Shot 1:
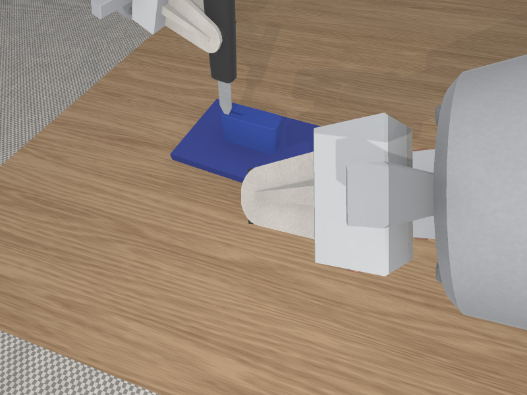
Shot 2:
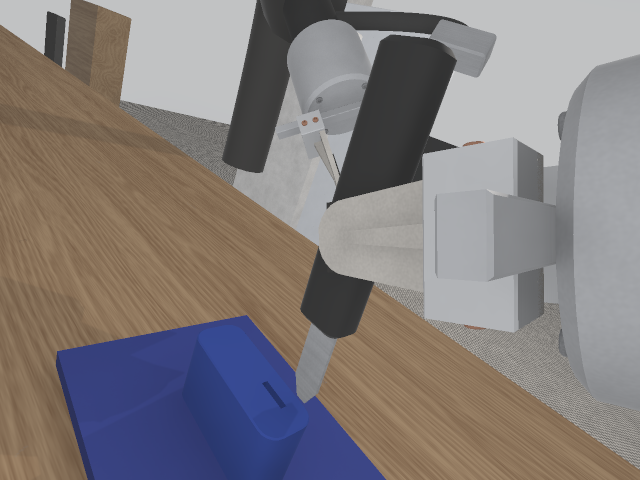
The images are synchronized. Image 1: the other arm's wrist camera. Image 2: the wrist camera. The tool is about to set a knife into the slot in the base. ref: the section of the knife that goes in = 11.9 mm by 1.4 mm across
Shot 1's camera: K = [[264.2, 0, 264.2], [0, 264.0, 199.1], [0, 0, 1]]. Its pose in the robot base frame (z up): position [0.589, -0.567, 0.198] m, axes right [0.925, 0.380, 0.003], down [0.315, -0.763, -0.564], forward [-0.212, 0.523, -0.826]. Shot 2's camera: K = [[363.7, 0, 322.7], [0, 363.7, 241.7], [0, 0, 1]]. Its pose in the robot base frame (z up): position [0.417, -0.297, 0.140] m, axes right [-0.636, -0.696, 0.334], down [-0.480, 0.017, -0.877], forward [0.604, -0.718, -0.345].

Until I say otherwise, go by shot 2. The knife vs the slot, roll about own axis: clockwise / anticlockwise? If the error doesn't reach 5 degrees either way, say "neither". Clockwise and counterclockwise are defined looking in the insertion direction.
neither

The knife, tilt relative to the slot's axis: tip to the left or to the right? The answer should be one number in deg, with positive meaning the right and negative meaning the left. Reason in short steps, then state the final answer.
Tip at [301, 398]
50 mm back along its center line: [338, 285]
If it were straight, that would be at [348, 289]
The difference has a component of 9.9 px to the left
At about 3.03 px/mm, that's 9.9 / 3.03 = 3.3 mm
Its back end leans asin(3.3 / 50) = 4° that way, so its tip points to the right
=> 4

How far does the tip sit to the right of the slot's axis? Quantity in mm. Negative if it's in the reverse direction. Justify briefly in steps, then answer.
Tip at [301, 398], slot at [273, 394]
Gap along the axis ≈ 2.1 mm
Pushed straight in, it lands at [299, 402]
Its miss has a component of 26.9 px to the right
Scale that way ≈ 2.63 px/mm
Offset = 26.9 / 2.63 = 10.2 mm
=> 10.2

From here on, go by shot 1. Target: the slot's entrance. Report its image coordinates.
[237, 113]

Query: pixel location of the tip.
[226, 113]

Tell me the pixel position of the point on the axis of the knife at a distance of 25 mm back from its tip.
[224, 89]

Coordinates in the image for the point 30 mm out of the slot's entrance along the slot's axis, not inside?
[234, 84]

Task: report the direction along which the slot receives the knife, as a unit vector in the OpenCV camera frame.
[0.00, 0.56, 0.83]

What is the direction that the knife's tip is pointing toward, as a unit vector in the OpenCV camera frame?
[-0.07, 0.58, 0.81]

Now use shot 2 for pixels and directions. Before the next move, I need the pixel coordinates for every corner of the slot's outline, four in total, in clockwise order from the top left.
[261, 383], [267, 381], [286, 406], [280, 408]

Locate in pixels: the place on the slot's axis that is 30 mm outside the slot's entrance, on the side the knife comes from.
[298, 331]

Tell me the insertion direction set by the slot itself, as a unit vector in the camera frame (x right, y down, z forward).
[-0.33, 0.88, 0.35]

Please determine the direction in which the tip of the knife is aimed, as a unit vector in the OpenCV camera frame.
[-0.27, 0.90, 0.35]

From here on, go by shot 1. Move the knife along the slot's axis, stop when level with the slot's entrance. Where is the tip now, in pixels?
[226, 115]
